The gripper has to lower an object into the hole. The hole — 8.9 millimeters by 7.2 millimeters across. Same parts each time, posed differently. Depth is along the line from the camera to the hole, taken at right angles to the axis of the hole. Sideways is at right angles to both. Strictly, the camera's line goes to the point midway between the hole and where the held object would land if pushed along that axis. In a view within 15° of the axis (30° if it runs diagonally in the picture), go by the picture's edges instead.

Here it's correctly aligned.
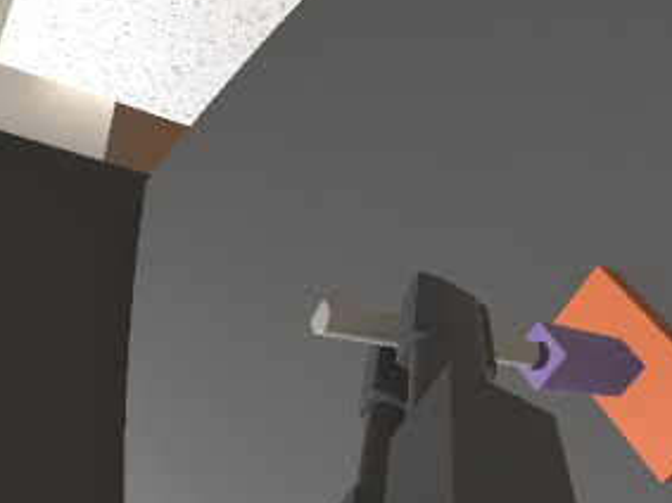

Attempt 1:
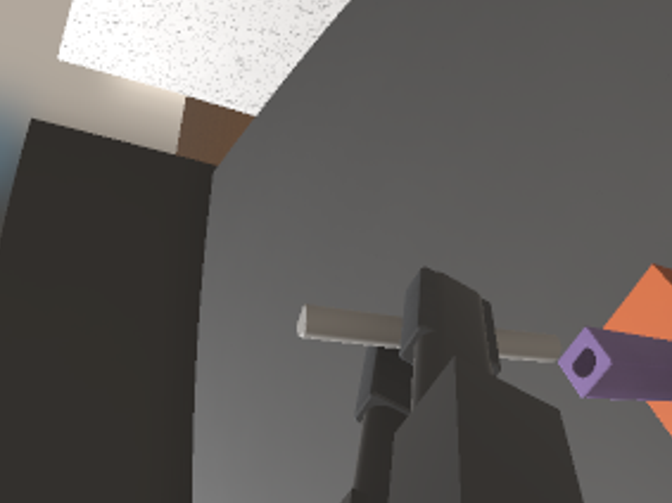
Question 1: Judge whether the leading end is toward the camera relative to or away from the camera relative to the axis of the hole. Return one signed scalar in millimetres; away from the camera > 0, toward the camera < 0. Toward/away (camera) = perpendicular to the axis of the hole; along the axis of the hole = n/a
3.1
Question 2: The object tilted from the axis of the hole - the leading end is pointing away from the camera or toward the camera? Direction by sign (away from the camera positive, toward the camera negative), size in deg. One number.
-8
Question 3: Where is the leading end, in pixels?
[553, 348]
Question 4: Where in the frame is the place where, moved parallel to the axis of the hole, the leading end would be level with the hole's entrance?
[577, 351]
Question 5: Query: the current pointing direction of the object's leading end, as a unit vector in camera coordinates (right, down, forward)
[0.88, 0.16, 0.45]

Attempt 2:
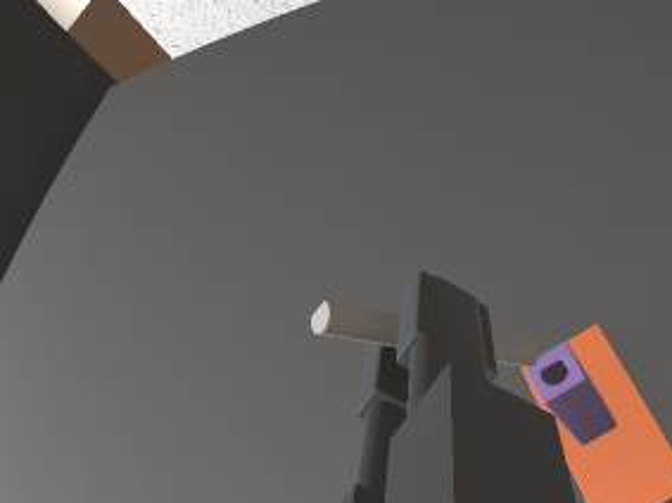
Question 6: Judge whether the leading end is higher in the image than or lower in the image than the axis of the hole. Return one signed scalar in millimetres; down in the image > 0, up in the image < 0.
-1.2
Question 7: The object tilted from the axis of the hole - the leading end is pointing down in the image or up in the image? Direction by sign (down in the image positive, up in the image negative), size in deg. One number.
-12
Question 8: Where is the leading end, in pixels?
[529, 353]
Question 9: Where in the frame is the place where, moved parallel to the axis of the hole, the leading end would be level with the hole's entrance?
[542, 370]
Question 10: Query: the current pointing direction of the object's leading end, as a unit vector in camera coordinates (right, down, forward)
[0.73, 0.22, 0.65]

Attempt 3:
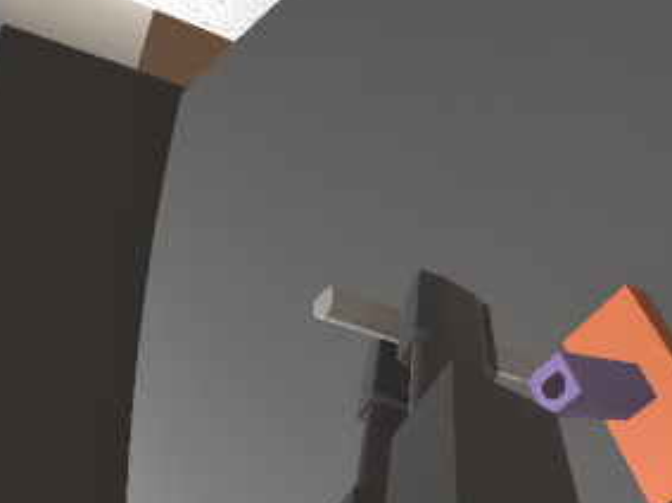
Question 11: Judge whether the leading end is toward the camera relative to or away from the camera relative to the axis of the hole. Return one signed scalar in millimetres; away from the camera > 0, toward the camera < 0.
3.2
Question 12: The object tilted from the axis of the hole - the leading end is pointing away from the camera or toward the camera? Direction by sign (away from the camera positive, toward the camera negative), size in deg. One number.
1
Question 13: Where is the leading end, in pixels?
[524, 368]
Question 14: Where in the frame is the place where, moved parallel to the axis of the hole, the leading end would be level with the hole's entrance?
[546, 371]
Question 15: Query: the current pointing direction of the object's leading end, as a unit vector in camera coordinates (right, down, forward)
[0.70, 0.33, 0.64]

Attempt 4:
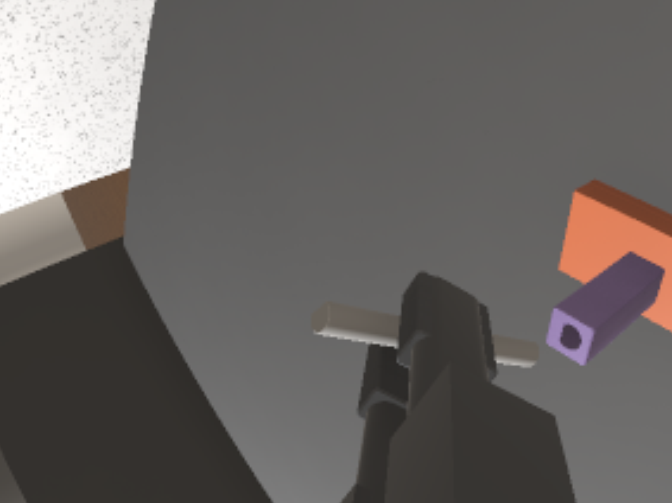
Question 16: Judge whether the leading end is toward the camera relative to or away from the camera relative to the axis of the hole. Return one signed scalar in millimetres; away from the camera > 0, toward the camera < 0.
1.7
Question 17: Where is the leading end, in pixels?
[529, 353]
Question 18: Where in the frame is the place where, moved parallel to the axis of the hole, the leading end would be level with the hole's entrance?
[559, 331]
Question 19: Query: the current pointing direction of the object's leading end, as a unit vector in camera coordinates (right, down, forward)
[0.73, 0.22, 0.65]

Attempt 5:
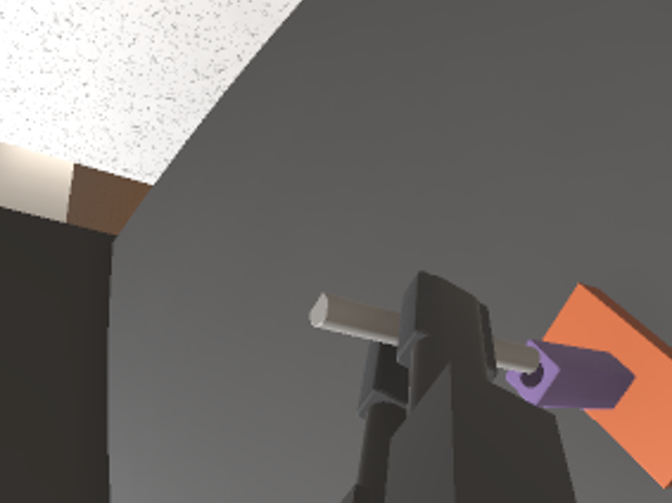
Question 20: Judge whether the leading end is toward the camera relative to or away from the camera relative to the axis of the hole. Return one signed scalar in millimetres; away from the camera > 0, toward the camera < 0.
-3.1
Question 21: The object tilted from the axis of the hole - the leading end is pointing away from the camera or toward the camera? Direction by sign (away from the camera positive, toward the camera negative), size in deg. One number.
-3
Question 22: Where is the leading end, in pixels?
[530, 360]
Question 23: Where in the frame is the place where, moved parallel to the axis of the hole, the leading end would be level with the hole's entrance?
[541, 361]
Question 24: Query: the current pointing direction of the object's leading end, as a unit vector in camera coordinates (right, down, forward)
[0.73, 0.27, 0.62]

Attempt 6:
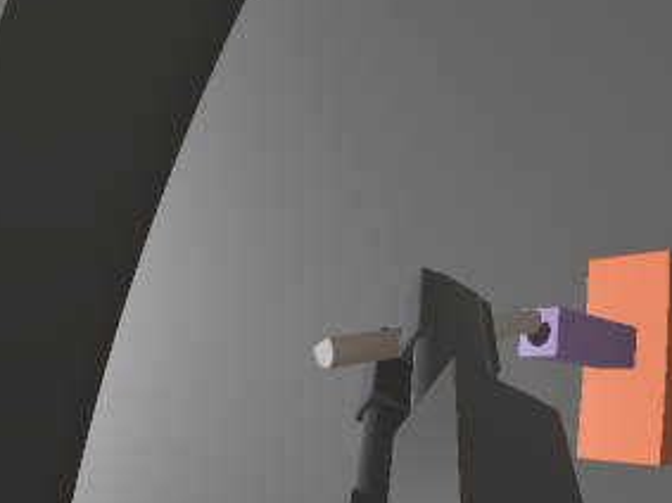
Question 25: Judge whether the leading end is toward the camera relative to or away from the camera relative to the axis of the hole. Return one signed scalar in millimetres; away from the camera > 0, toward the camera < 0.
-4.0
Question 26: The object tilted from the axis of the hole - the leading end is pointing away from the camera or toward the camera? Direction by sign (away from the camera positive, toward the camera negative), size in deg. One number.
3
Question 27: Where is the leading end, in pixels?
[531, 319]
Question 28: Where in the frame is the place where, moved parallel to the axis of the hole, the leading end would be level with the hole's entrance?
[550, 324]
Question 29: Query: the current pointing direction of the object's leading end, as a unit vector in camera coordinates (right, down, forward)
[0.72, -0.02, 0.69]

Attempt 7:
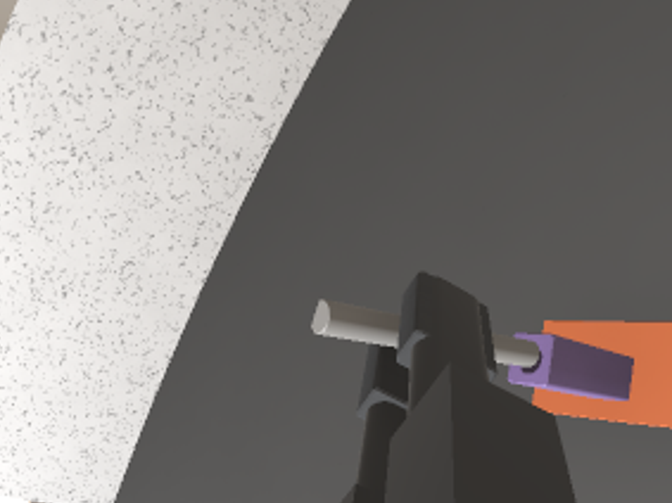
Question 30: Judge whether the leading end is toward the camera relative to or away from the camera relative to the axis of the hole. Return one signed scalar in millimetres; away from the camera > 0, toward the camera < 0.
-0.8
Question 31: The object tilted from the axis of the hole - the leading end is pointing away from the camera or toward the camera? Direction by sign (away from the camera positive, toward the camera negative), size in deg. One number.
1
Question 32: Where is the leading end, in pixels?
[529, 353]
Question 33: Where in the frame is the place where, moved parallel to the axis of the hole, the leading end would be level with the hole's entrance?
[532, 354]
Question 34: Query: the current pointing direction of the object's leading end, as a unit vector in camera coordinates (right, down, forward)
[0.73, 0.22, 0.65]
